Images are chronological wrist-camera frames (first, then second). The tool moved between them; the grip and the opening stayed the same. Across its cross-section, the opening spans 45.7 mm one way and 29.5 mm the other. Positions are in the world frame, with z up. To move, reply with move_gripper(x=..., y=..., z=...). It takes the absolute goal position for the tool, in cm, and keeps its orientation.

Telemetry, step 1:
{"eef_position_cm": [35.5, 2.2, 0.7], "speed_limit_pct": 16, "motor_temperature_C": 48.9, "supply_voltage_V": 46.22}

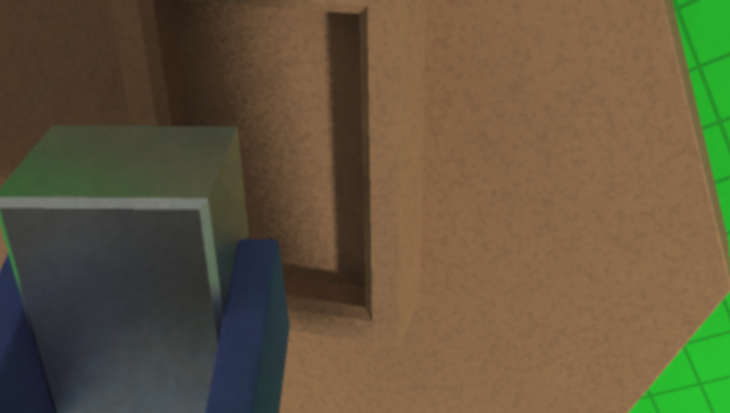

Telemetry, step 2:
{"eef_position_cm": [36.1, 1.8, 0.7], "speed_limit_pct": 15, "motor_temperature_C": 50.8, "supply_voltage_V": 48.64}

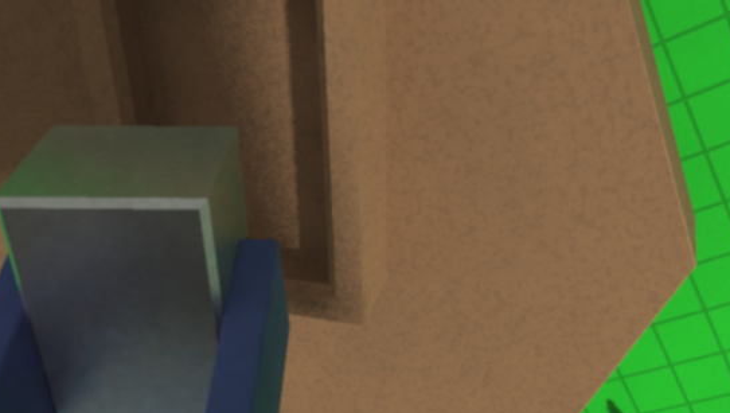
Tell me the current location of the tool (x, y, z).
[36.1, 1.8, 0.7]
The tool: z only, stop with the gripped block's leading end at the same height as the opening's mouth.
move_gripper(x=36.1, y=1.8, z=-1.2)
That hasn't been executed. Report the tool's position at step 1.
[35.5, 2.2, 0.7]
